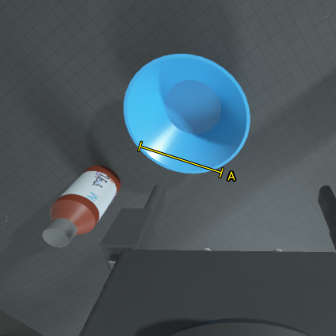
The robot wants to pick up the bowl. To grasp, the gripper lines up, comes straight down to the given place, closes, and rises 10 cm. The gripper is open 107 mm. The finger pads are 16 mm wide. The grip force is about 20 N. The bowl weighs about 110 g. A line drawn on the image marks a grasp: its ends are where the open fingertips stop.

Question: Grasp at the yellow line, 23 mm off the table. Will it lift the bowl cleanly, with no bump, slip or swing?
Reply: No
